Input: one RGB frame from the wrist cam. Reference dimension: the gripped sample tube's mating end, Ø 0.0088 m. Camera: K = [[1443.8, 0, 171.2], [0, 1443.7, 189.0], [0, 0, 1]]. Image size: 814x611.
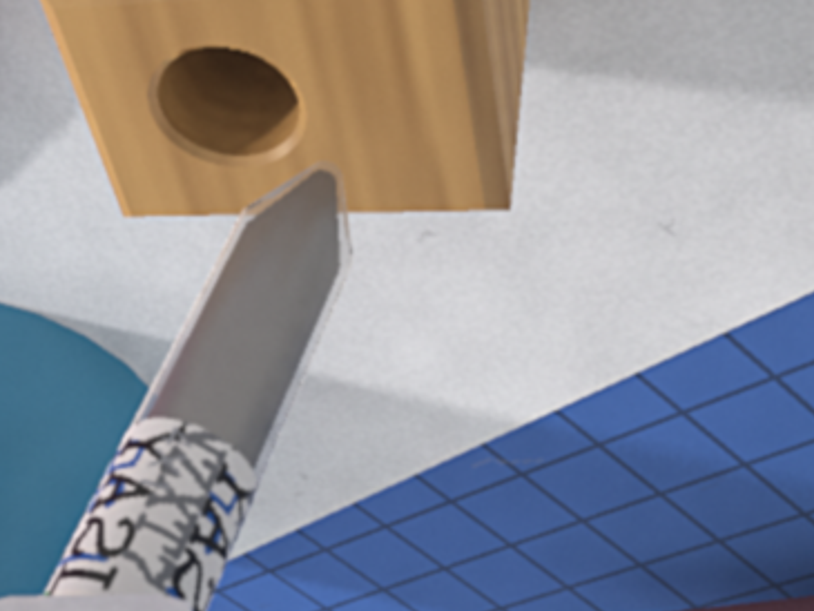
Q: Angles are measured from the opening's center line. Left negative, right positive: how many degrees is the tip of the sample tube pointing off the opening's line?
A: 9°
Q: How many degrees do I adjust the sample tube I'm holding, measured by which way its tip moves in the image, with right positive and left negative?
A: -9°
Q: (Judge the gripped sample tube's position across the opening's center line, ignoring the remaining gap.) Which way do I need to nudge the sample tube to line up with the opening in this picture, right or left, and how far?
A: Left, 9 mm
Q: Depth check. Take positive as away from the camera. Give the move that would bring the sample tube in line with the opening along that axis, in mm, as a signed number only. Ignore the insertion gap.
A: +2
